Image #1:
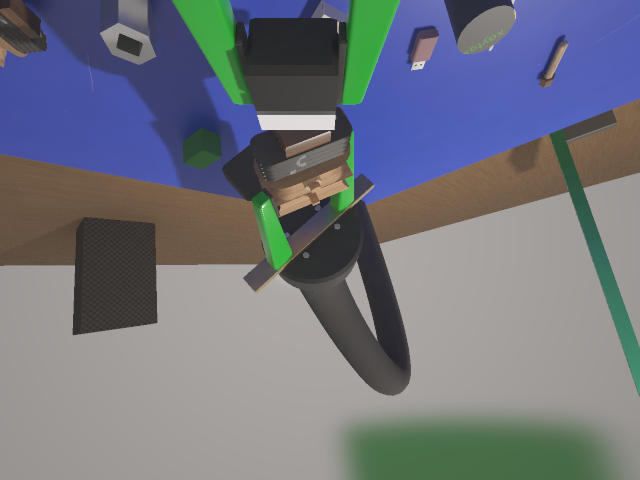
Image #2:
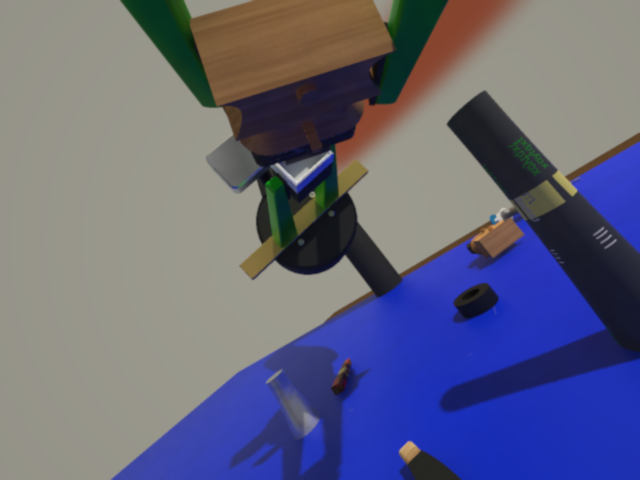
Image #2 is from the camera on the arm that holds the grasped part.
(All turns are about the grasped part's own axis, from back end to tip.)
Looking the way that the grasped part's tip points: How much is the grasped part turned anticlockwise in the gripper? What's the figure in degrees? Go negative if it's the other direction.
19.2
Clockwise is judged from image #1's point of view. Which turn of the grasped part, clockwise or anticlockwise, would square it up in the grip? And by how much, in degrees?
anticlockwise, 19.2°
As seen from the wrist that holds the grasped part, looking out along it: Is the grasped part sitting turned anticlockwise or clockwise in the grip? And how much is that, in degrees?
anticlockwise, 19.2°
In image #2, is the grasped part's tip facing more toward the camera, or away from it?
away
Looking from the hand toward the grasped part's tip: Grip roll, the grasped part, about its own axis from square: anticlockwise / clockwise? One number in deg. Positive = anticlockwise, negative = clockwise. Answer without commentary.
19.2
